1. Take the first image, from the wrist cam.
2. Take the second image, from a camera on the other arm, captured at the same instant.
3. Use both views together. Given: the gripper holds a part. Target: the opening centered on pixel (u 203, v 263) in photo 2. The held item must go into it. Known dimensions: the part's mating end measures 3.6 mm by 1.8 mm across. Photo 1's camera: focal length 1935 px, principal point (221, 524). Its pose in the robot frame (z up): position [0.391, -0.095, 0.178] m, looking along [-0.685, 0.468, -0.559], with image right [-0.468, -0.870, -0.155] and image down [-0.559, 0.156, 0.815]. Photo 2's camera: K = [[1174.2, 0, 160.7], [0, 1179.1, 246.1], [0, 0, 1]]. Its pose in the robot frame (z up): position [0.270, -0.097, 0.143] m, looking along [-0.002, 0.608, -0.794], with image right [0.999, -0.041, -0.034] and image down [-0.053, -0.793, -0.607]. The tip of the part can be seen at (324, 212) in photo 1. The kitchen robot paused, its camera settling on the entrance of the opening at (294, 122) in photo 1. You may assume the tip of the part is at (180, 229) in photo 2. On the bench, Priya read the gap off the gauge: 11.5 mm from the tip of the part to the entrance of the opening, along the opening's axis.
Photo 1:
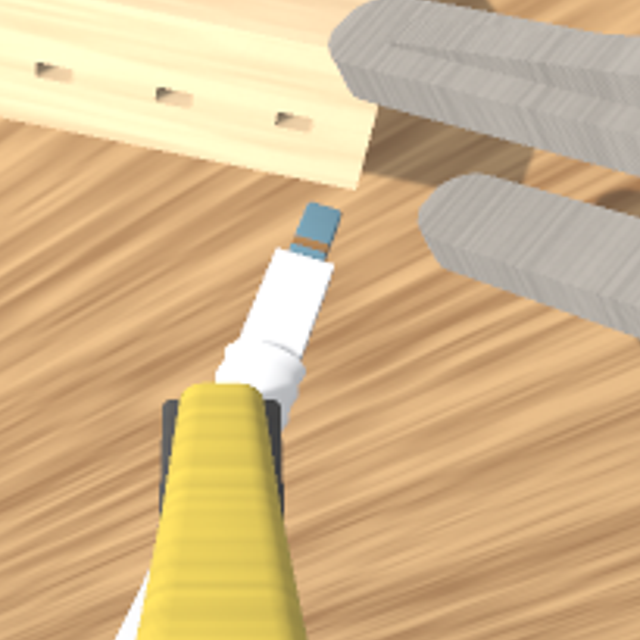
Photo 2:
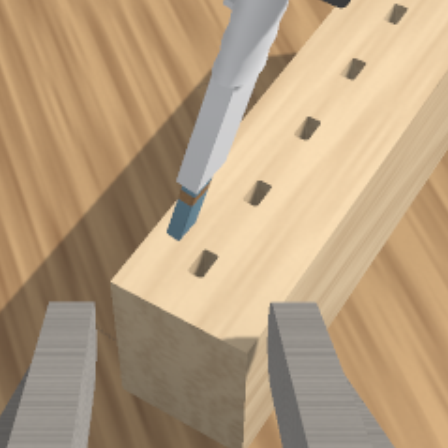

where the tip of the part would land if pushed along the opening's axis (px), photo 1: (338, 131)
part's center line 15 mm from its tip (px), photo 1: (290, 298)
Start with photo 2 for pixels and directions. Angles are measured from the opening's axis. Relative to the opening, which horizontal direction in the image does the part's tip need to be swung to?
Right
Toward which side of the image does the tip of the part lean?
Left
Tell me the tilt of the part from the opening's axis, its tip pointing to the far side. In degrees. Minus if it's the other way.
0.2
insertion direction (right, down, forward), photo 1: [0.15, -0.81, 0.56]
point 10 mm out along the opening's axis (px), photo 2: (202, 209)
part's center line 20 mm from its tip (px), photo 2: (226, 101)
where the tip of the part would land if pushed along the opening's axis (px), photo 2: (182, 290)
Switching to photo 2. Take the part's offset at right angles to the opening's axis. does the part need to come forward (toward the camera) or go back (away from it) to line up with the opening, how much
back, 3.9 mm
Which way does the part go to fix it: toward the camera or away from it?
Away from the camera, 3.9 mm.
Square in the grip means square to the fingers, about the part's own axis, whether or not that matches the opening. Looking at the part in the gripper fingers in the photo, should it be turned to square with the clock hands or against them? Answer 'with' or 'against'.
against
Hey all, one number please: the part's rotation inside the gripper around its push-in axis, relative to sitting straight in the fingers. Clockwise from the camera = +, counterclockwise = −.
9.7°
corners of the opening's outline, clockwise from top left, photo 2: (204, 248), (219, 256), (201, 279), (186, 271)
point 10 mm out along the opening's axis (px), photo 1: (281, 192)
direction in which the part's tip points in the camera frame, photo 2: [-0.20, 0.59, 0.78]
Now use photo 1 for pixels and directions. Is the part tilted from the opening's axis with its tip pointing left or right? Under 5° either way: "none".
right
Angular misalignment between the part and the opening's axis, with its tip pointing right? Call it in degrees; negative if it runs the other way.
6.9
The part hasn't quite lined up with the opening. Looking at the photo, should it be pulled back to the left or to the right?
It should be pulled back to the left.
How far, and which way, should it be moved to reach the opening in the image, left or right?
4.6 mm left
